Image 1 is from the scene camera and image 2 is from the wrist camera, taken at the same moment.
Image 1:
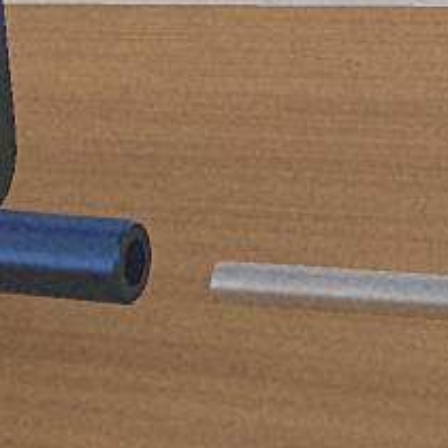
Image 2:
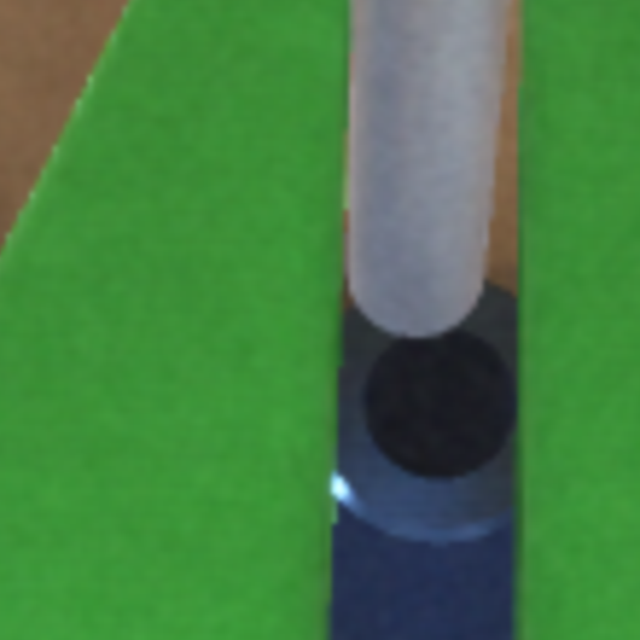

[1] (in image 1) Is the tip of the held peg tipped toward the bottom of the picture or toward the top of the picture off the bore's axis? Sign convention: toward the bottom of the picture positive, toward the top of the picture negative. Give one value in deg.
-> 1

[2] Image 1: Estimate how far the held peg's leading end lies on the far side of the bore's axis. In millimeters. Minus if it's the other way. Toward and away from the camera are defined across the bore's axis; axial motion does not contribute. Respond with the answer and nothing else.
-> 1.6

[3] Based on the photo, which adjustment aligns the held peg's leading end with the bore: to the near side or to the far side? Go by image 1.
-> near side
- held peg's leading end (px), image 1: (219, 282)
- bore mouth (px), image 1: (134, 262)
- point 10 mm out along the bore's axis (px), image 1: (216, 269)
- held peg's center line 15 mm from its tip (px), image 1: (347, 291)
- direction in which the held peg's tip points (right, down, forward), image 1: [-0.87, -0.10, 0.49]
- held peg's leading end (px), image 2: (416, 268)
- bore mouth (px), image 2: (440, 402)
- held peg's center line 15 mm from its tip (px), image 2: (423, 135)
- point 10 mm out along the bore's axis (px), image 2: (444, 320)
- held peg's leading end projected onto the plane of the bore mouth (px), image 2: (413, 350)
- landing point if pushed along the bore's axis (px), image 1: (139, 275)
